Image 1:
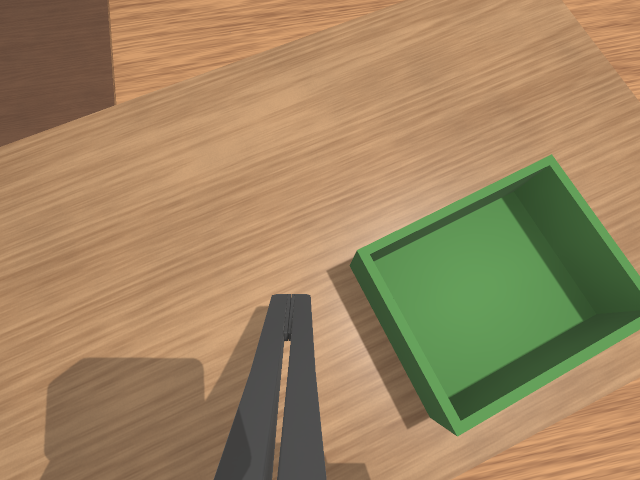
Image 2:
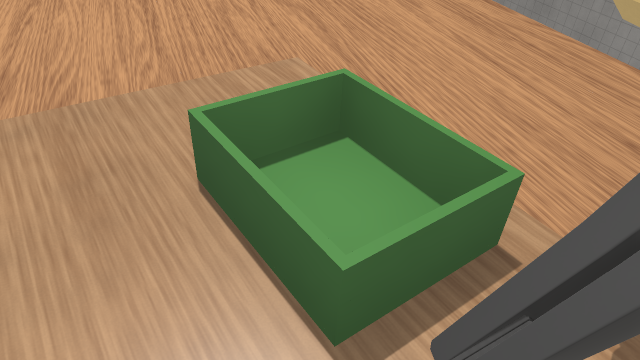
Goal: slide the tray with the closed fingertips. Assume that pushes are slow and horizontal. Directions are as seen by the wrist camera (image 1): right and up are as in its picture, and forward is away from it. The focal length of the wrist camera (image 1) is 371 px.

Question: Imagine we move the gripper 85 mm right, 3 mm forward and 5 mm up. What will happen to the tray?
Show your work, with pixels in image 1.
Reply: The push goes from (291, 297) to (487, 284).
In image 1, it goes mostly right.
The center of mass is at (485, 288). Projected to the push's height, it's at (499, 284).
The push's line passes through the center of mass.
Pushing right, through the center of mass, slides it with almost no turn.
Answer: It slides along with almost no turn.

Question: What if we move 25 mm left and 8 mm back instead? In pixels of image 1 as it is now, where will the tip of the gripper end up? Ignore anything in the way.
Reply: (227, 300)

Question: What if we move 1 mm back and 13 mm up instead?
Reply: (291, 266)
